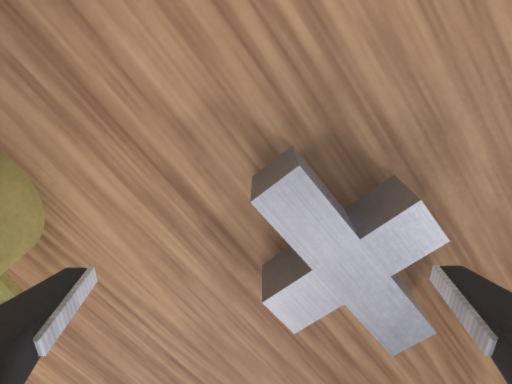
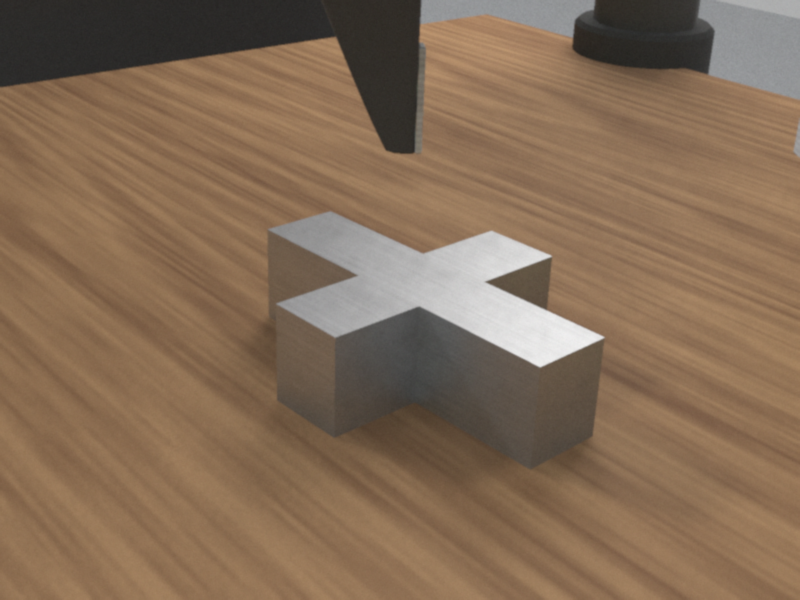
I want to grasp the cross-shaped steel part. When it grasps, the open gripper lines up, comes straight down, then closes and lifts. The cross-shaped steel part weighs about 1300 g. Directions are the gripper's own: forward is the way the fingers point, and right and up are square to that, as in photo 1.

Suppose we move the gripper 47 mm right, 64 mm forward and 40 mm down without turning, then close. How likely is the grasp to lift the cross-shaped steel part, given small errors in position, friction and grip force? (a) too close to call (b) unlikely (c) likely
c

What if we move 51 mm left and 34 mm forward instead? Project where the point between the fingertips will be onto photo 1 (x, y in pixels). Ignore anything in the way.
[130, 220]

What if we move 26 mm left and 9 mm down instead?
[177, 296]

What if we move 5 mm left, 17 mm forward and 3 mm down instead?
[246, 249]

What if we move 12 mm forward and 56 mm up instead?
[260, 67]
